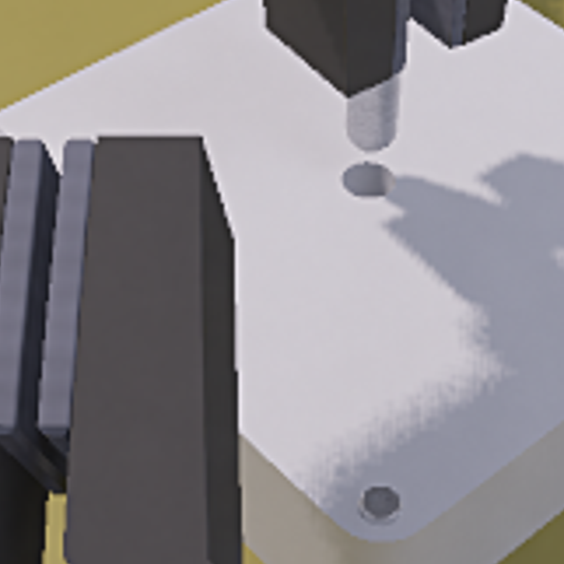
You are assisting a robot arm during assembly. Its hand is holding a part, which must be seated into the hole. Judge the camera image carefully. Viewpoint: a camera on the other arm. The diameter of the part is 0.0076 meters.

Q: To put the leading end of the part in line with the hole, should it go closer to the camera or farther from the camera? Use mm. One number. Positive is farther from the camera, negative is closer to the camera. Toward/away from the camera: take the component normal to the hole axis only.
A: 0.0
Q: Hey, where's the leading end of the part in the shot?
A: (370, 145)
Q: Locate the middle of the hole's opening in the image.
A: (368, 180)
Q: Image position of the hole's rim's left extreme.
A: (341, 178)
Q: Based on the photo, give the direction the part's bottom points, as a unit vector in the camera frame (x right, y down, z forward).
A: [-0.06, 0.71, 0.70]
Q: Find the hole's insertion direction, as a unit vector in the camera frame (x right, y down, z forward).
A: [-0.06, 0.71, 0.70]
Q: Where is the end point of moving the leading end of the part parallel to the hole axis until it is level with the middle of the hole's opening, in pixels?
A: (368, 179)
